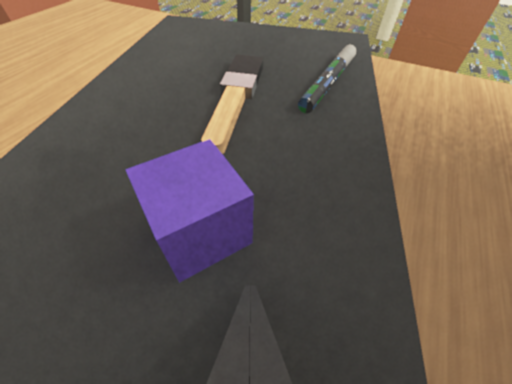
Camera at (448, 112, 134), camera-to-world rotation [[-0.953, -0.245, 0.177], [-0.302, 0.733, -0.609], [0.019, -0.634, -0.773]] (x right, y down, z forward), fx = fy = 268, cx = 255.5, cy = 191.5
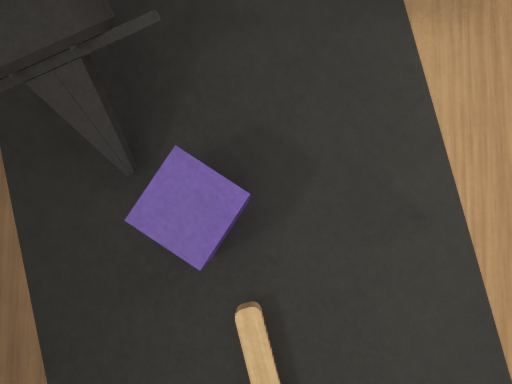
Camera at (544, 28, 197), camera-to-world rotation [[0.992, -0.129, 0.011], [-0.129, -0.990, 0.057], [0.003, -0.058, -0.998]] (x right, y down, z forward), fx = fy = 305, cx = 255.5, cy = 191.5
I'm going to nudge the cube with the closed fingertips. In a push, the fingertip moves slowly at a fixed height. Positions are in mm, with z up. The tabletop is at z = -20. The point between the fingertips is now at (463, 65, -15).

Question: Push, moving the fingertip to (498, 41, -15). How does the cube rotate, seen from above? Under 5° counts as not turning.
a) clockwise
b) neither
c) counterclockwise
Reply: b

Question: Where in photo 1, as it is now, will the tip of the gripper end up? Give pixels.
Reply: (209, 240)

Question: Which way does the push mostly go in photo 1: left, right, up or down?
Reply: up

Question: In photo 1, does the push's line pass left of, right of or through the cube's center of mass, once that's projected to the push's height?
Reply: Through it
